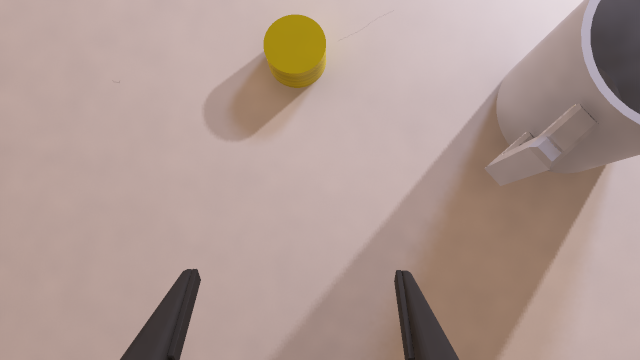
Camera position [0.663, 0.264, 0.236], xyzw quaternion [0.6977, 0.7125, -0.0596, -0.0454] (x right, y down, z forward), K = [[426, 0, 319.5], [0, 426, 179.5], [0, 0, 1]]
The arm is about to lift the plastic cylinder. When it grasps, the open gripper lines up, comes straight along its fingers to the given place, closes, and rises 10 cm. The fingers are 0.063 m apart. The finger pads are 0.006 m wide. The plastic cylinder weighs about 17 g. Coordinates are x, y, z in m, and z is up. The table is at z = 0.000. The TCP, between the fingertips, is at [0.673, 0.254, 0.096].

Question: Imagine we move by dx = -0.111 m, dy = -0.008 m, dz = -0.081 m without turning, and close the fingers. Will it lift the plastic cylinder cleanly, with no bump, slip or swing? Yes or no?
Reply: Yes
